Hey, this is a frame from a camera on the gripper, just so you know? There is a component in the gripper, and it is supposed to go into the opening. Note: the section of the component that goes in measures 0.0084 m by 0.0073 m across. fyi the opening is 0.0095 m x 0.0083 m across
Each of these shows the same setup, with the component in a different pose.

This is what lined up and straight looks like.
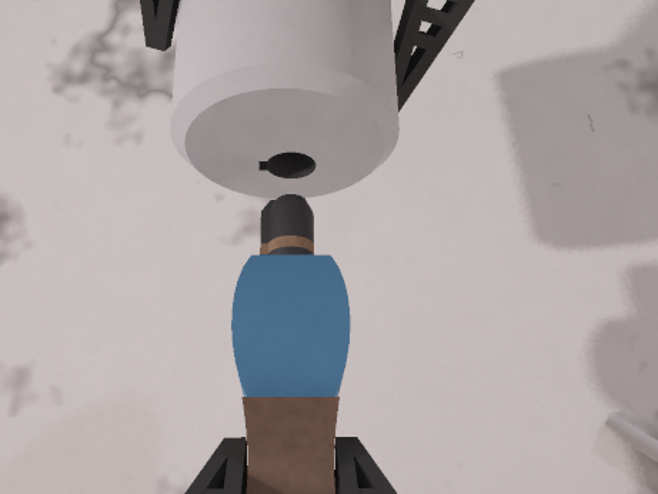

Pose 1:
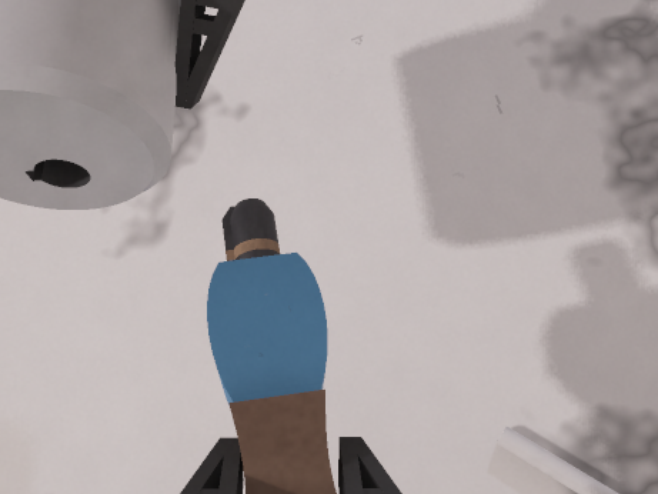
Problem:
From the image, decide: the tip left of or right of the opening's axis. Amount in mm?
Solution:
Right, 29 mm

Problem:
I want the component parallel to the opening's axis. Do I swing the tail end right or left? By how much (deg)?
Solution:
Left, 7.7 degrees

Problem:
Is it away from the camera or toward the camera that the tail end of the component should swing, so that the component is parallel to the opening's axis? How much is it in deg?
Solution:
Away, 2.7 degrees

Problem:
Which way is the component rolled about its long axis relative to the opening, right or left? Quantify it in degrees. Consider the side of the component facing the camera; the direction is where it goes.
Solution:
Right, 6.6 degrees

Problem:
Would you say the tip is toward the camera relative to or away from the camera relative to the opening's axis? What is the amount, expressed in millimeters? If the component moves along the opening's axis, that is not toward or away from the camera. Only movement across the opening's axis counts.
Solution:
Away, 3 mm
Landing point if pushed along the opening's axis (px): (250, 202)
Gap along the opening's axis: 1 mm

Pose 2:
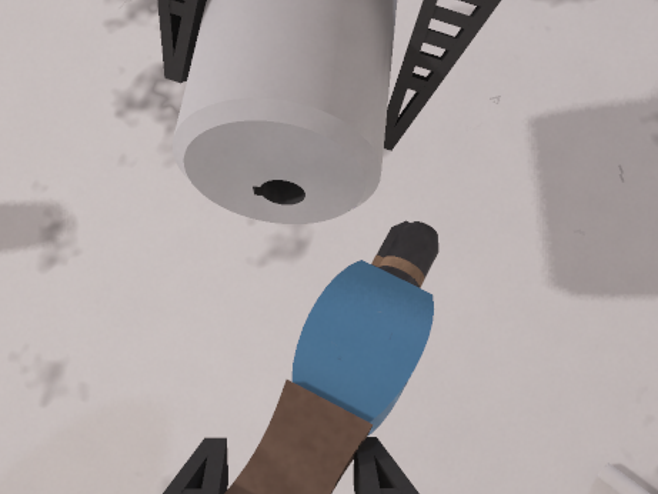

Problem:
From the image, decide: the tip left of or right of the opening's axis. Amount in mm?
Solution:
Right, 25 mm

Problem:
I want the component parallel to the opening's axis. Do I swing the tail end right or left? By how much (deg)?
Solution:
Right, 21.1 degrees

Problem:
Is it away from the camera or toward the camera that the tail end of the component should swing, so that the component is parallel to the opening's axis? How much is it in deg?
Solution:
Toward, 0.6 degrees

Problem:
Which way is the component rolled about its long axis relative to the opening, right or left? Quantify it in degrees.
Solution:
Right, 5.7 degrees

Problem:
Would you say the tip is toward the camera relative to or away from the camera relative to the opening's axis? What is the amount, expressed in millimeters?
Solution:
Toward, 9 mm
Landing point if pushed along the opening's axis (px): (427, 179)
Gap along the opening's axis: 10 mm

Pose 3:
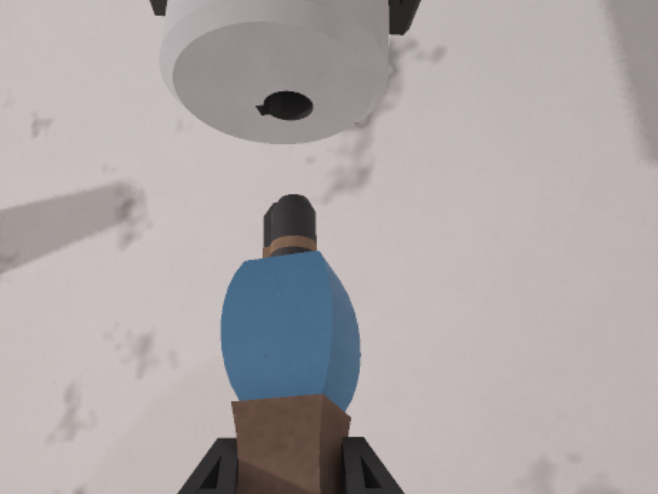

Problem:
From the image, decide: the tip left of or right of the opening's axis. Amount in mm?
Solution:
Right, 2 mm

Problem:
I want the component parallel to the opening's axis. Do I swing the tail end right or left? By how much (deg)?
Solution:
Left, 3.2 degrees

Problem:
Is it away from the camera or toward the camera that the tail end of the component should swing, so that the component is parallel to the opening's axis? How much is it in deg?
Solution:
Away, 1.4 degrees

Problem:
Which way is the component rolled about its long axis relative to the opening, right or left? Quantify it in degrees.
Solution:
Right, 1.2 degrees

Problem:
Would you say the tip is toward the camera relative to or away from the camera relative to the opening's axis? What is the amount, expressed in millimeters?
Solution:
Away, 4 mm
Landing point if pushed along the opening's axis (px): (298, 120)
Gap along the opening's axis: 15 mm

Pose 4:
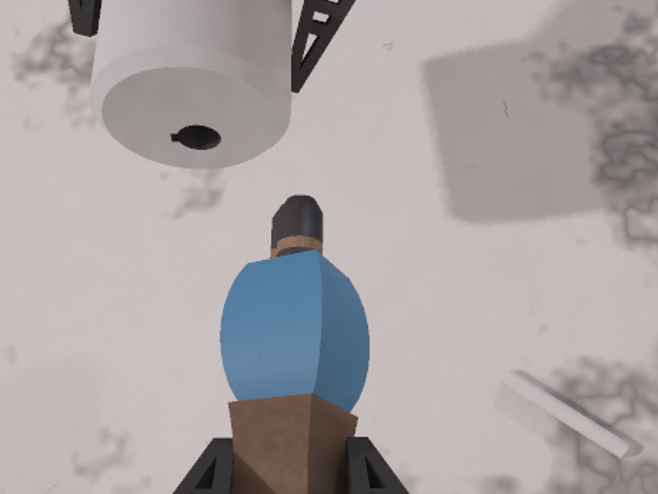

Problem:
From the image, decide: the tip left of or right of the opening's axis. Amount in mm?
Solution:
Right, 18 mm

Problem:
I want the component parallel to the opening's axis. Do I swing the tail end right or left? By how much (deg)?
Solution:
Right, 1.4 degrees

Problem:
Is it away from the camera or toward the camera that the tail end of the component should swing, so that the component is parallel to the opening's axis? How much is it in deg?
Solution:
0.0 degrees

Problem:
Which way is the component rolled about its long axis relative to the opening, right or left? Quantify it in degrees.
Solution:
Left, 28.6 degrees

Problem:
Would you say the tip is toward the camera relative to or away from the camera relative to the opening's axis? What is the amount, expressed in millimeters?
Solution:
Toward, 14 mm
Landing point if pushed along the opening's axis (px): (301, 96)
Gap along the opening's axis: 21 mm

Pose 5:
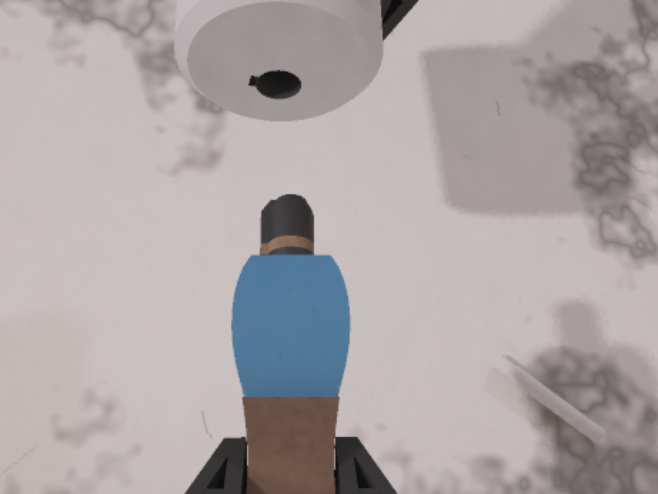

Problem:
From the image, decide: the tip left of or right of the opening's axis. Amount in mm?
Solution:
Right, 2 mm

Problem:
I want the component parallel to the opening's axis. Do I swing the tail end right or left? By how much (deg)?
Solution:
0.0 degrees

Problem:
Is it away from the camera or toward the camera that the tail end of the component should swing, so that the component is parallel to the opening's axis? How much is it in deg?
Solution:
0.0 degrees

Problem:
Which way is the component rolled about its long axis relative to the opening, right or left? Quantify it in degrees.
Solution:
Left, 13.3 degrees

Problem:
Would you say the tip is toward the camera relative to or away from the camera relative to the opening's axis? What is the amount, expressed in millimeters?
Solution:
Toward, 4 mm
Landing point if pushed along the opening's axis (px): (291, 70)
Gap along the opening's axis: 26 mm

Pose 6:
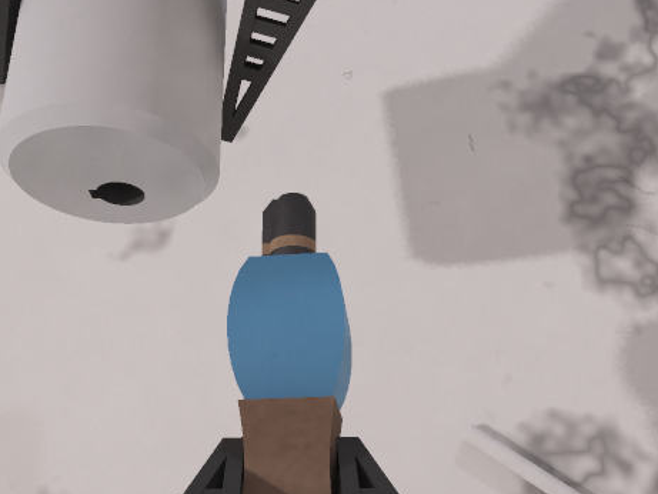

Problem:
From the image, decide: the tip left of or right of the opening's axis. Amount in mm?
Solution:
Right, 29 mm

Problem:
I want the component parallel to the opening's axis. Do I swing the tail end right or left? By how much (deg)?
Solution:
Left, 0.1 degrees

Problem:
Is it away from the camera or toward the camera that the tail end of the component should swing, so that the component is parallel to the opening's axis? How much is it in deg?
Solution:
Toward, 0.8 degrees

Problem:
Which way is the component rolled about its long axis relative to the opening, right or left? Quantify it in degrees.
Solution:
Left, 7.8 degrees

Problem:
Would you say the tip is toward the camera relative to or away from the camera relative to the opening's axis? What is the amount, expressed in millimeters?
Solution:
Toward, 12 mm
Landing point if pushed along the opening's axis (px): (293, 169)
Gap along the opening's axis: 6 mm

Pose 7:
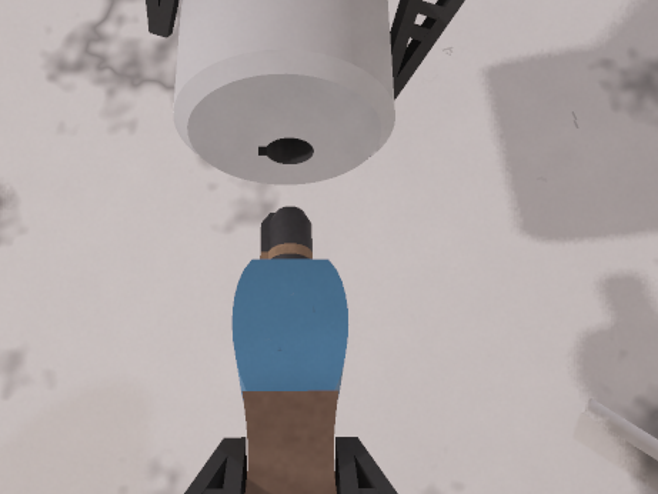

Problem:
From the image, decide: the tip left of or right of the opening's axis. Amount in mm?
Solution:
0 mm

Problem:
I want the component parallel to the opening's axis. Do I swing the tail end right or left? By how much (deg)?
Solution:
Left, 0.2 degrees

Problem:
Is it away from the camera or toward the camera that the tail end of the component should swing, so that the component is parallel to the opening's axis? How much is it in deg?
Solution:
Away, 6.2 degrees

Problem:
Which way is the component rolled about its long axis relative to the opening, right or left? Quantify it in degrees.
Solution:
Left, 1.7 degrees

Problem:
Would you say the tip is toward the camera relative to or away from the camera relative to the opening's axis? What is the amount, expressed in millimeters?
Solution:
Away, 2 mm
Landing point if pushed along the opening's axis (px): (290, 158)
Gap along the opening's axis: 11 mm
